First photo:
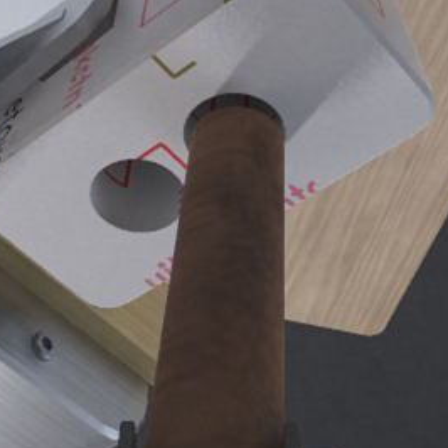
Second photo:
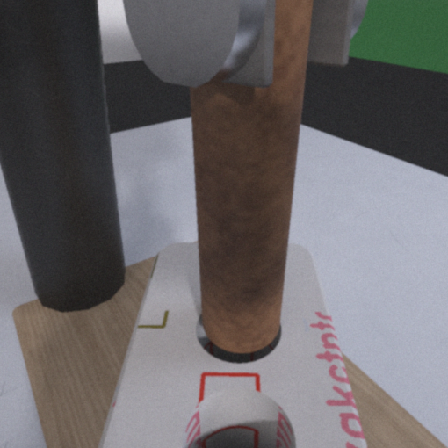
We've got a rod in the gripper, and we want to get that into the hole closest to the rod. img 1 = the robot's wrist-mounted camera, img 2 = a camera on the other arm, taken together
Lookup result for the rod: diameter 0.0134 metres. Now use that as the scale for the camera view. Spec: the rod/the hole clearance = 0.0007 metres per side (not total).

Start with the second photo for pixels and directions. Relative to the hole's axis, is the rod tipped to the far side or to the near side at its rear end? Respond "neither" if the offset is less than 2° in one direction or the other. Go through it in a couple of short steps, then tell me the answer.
Tip at x=240, y=322
30 mm back along its center line: x=244, y=173
If it were straight, that would be at x=242, y=165
The difference has a component of 7.8 px to the near side
At about 3.06 px/mm, that's 7.8 / 3.06 = 2.5 mm
Its rear end leans asin(2.5 / 30) = 5° that way, so its tip points to the far side
Final answer: Near side
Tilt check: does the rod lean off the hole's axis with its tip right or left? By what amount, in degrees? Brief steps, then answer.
Tip at x=240, y=322
30 mm back along its center line: x=244, y=173
If it were straight, that would be at x=242, y=165
The difference has a component of 2.2 px right
At about 7.3 px/mm, that's 2.2 / 7.3 = 0.3 mm
Its rear end leans asin(0.3 / 30) = 1° that way, so its tip points left
Final answer: Left, 1°
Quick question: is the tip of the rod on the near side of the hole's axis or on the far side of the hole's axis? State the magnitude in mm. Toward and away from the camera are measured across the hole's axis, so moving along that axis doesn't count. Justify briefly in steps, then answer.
The second photo: tip at x=240, y=322, hole at x=238, y=327
The first photo: tip at x=237, y=138, hole at x=234, y=134
Let g be the gap along the axis, d the offset away from the second photo's camera, and s the offset to the right in the second photo
s ≈ 0.4 mm
In the second photo it looks 0.7 mm out along the axis: 0.69 g + 0.73 d = 0.7
In the first photo it looks 0.4 mm out along the axis: 0.63 g - 0.48 d + 0.61 s = 0.4
Solving: g = 0.6 mm, d = 0.4 mm
Final answer: Far side, 0.4 mm
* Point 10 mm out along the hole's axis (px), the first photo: x=234, y=183
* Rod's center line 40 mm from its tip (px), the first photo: x=216, y=416
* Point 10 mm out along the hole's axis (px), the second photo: x=238, y=282
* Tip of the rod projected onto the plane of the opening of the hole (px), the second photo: x=240, y=325
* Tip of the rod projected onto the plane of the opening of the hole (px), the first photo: x=237, y=135
